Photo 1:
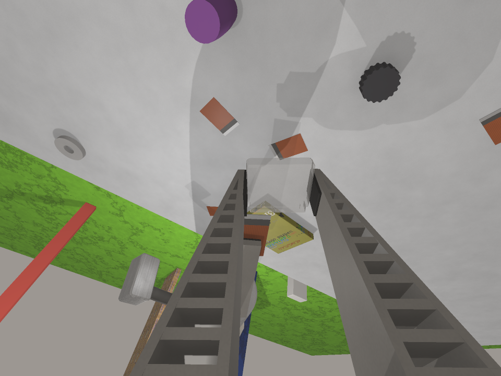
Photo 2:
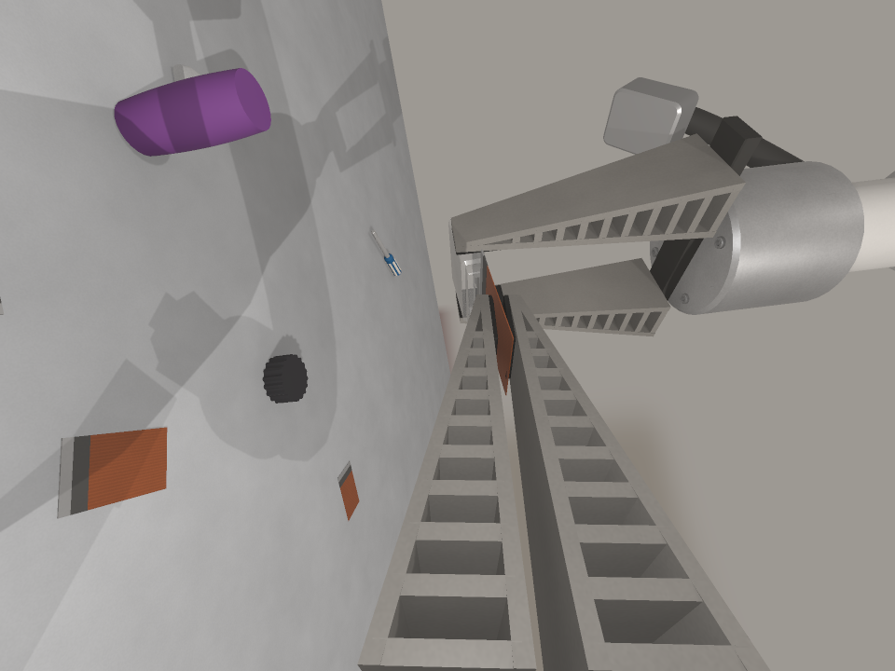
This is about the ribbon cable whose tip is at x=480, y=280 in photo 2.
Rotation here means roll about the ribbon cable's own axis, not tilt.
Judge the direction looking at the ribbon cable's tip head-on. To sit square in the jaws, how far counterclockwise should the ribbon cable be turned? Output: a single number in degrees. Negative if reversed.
1

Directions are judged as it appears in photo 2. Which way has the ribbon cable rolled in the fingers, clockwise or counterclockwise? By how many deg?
Counterclockwise, 1°

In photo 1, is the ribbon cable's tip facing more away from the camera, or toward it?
Toward
